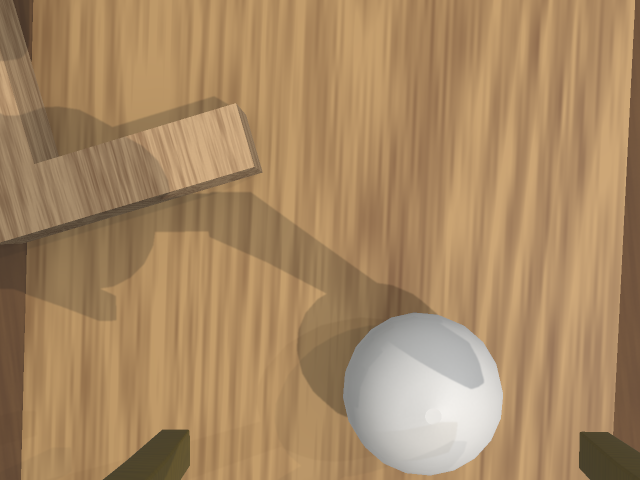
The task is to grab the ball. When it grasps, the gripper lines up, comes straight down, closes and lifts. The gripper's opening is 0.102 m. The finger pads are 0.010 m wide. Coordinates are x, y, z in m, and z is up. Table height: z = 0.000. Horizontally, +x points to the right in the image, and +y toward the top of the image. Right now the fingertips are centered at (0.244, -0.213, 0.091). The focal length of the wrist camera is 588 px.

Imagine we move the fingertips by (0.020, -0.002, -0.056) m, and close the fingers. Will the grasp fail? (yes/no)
no

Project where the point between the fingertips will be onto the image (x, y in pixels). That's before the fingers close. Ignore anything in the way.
(428, 395)

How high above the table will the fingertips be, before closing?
0.035 m

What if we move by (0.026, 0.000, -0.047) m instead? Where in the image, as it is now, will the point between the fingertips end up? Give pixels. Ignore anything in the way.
(449, 398)

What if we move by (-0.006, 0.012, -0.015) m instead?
(358, 387)
